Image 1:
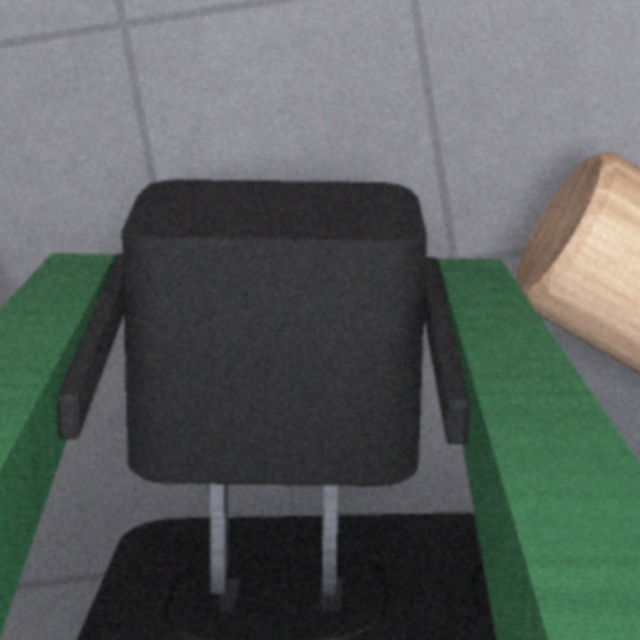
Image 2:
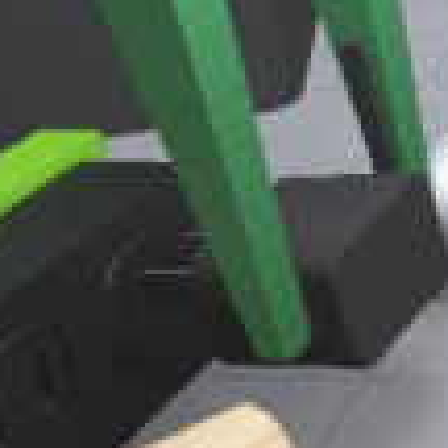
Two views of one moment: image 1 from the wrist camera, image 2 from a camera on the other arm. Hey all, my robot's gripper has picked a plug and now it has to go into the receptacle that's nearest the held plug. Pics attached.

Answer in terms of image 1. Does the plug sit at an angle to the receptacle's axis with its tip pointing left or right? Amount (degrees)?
3 degrees left
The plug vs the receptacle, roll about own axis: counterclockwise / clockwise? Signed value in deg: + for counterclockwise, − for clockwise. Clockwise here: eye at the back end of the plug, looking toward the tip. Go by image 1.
3
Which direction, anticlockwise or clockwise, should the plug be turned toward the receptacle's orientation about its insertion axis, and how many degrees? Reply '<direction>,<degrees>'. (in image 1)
clockwise,3
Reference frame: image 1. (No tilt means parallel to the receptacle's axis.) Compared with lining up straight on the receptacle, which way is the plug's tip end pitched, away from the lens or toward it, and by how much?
Away from the lens, 5°
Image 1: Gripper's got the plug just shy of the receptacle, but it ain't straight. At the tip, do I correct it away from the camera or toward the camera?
Toward
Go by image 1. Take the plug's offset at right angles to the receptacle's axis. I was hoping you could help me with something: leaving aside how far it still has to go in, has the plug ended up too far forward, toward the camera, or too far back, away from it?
forward
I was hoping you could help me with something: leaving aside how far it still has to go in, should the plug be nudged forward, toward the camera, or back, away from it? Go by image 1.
back
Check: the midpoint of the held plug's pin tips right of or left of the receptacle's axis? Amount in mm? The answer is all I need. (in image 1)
0.3 mm left
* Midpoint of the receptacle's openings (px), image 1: (277, 594)
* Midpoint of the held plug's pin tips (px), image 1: (274, 580)
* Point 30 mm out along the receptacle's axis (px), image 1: (263, 356)
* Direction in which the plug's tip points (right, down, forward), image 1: [-0.01, 0.97, 0.25]
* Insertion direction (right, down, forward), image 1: [0.05, 0.99, 0.16]
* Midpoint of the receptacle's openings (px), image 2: (152, 292)
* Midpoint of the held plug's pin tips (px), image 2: (168, 269)
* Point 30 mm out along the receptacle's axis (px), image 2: (305, 299)
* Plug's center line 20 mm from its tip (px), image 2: (264, 268)
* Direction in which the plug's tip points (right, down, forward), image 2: [-0.88, 0.09, 0.47]
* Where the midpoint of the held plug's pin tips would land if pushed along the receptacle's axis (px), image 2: (146, 268)
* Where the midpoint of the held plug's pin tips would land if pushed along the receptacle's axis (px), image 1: (276, 615)
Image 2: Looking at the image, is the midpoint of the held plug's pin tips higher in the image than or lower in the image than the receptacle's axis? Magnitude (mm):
4.0 mm higher
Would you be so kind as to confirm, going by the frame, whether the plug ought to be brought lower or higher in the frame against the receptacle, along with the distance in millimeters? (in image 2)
Lower, 4.0 mm
